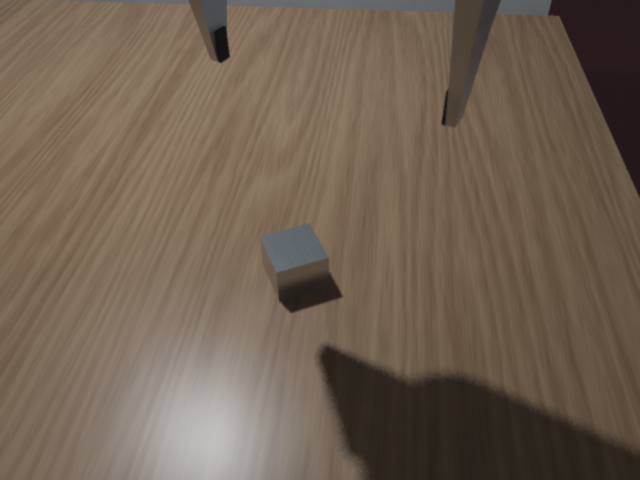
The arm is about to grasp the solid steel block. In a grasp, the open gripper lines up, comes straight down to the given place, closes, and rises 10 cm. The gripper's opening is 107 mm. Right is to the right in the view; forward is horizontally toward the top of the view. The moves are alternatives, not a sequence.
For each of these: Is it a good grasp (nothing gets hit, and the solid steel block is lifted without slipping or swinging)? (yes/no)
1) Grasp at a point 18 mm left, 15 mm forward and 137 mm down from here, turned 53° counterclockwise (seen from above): yes
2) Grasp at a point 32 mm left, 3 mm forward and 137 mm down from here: no
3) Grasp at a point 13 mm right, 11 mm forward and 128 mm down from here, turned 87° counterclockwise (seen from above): no
